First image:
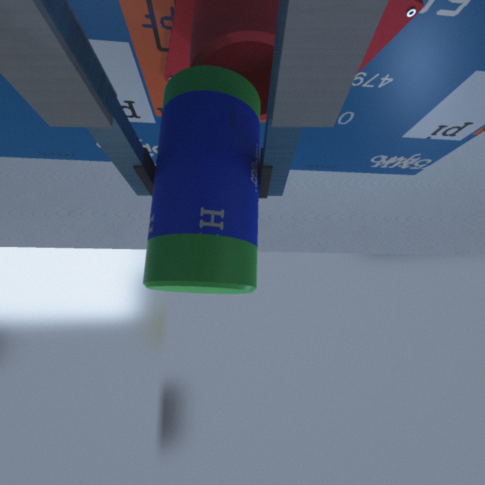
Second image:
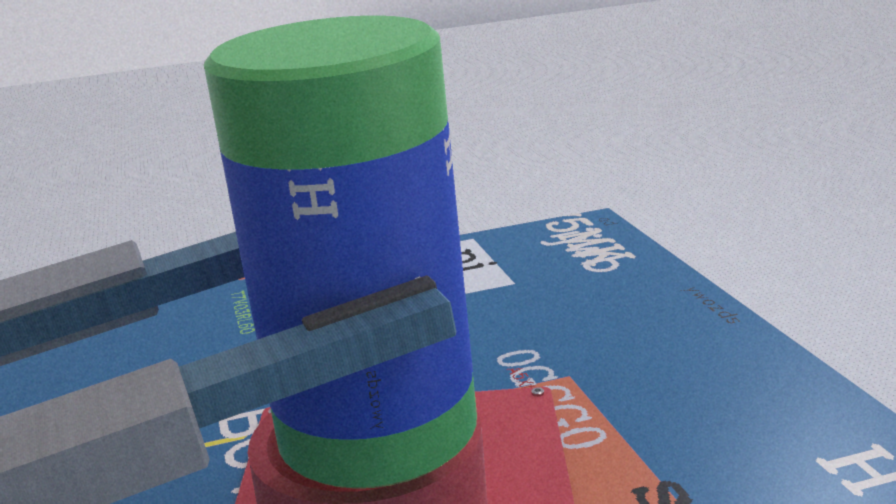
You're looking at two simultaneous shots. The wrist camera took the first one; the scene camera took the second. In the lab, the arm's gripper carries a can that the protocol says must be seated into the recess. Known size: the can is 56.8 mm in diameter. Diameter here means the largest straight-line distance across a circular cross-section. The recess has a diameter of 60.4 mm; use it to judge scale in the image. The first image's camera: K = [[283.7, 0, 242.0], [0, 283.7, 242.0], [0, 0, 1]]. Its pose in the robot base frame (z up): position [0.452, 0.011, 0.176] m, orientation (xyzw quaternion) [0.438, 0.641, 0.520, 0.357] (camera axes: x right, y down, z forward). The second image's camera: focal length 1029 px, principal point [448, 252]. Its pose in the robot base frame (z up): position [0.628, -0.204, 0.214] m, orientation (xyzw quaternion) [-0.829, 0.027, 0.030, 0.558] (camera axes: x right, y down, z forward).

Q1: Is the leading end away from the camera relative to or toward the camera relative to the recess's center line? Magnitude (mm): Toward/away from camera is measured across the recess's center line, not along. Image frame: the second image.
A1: 20.8 mm toward
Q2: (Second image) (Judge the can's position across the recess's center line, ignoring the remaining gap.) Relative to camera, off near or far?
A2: Near
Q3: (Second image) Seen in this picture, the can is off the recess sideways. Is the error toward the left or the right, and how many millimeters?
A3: Toward the right, 3.9 mm
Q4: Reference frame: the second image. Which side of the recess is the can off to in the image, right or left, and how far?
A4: Right, 3.9 mm
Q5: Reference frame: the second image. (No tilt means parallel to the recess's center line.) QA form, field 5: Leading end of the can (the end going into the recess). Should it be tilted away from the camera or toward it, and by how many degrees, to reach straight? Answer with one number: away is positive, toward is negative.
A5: -2°
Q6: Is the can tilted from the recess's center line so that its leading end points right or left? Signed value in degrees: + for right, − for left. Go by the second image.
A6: 1
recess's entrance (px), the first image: [248, 85]
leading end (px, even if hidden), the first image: [213, 102]
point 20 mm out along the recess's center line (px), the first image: [248, 113]
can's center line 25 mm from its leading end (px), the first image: [210, 139]
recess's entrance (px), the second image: [365, 433]
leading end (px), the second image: [378, 430]
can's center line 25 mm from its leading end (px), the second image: [367, 354]
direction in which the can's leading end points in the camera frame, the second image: [0.09, 0.91, 0.41]
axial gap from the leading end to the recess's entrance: 13.0 mm
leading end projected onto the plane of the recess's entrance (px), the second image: [382, 469]
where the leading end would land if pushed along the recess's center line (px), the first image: [213, 83]
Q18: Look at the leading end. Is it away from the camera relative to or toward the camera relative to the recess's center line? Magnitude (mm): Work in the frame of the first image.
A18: 0.2 mm toward
